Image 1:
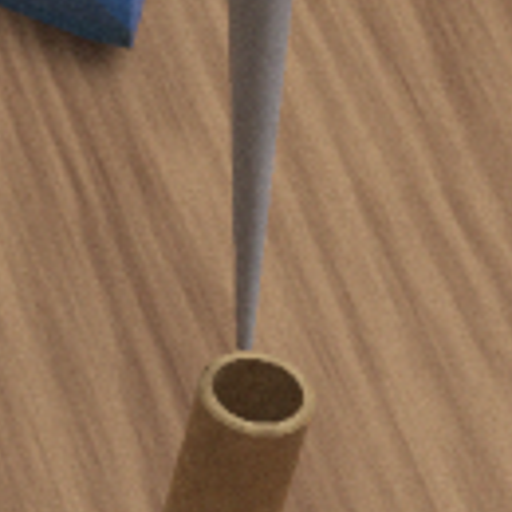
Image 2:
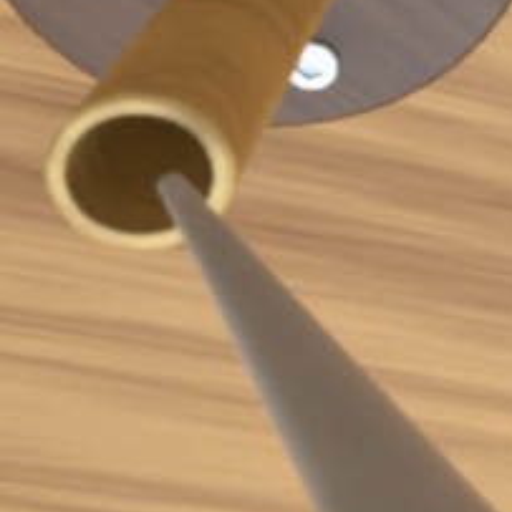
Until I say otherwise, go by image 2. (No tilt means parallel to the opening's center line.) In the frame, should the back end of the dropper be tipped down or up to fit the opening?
up
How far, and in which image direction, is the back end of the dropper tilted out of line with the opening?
24° to the right
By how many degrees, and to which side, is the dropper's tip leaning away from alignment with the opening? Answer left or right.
24 degrees, left
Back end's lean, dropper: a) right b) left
a
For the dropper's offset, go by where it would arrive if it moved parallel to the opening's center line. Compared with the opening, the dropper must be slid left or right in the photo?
Left
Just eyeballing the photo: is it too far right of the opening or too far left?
It's too far right.
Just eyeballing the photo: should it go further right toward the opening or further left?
It should go further left.
